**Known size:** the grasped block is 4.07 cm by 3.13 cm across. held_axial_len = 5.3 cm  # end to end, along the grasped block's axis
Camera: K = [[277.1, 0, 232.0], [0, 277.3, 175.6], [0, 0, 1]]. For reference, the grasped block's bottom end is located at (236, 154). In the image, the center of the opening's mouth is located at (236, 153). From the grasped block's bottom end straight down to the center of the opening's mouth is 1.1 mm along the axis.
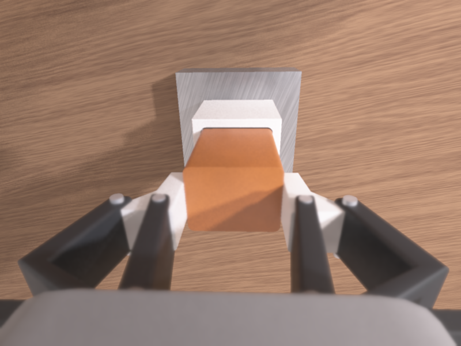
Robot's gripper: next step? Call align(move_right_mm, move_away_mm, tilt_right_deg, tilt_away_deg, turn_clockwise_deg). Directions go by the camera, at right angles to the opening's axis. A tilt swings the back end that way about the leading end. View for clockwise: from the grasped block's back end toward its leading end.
align(0.0, -0.1, 0, 0, 0)

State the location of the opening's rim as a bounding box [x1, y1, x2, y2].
[200, 127, 273, 178]

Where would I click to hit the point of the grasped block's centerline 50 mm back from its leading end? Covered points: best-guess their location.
(233, 198)

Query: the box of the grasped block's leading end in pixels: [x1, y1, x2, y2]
[200, 128, 272, 178]

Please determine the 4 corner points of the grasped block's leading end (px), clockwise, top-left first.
(200, 128), (272, 128), (269, 178), (203, 178)

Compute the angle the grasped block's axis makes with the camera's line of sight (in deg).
22 degrees

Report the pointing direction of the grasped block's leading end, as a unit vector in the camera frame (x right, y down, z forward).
[0.04, -0.44, 0.90]

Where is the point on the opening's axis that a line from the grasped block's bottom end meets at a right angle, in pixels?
(236, 154)

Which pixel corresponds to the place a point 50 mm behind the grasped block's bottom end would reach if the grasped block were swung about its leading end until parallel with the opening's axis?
(233, 198)

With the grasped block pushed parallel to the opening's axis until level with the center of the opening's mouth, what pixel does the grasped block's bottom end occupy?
(236, 153)
